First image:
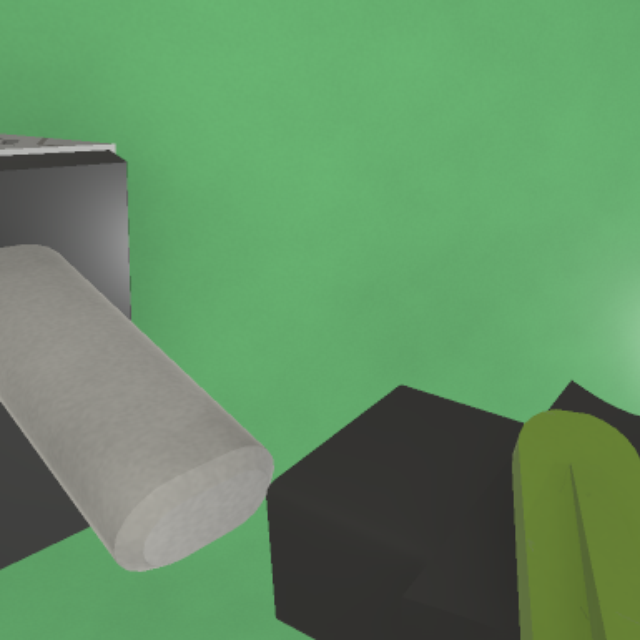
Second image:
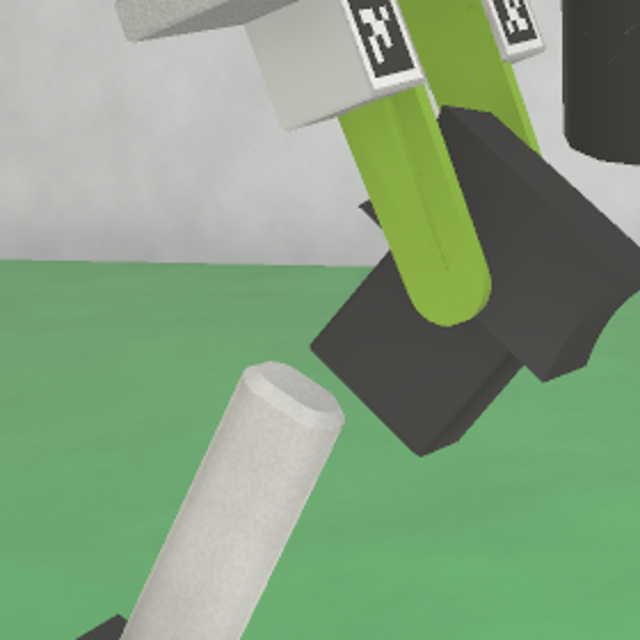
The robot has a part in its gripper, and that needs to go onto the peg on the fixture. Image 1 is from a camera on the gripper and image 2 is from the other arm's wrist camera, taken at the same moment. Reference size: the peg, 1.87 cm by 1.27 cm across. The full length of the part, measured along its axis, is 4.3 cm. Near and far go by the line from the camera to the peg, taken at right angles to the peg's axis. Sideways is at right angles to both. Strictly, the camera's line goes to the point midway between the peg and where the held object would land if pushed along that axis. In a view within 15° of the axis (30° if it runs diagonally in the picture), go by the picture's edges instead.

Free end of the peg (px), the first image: (211, 515)
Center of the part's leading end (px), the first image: (345, 489)
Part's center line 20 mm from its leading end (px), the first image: (481, 545)
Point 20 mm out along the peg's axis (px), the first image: (316, 633)
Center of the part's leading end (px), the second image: (384, 395)
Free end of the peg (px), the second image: (298, 386)
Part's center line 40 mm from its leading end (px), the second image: (544, 207)
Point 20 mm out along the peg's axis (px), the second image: (348, 282)
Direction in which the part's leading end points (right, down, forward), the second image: [-0.64, 0.76, 0.12]
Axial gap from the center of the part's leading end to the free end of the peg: 7.0 mm
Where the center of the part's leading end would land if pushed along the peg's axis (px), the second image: (366, 431)
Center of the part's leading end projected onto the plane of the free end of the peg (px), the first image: (312, 459)
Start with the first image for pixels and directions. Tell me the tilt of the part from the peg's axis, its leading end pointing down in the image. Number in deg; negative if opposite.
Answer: 14.9
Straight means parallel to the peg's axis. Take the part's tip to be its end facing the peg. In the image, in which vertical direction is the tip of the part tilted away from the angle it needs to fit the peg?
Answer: Down
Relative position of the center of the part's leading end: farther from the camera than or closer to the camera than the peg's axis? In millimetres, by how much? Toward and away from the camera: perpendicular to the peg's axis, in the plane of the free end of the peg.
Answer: Farther, 6.6 mm
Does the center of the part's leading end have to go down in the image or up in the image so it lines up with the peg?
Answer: Down
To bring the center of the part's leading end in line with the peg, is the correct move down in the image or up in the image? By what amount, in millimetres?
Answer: Down, 12.0 mm
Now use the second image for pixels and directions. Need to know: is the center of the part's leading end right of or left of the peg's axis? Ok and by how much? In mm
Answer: Right, 13.0 mm
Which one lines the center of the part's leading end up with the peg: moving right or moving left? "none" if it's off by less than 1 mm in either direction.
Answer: Left
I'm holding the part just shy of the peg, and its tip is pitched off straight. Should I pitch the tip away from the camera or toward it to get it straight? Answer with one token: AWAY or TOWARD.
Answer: AWAY
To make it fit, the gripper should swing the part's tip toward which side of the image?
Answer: Right
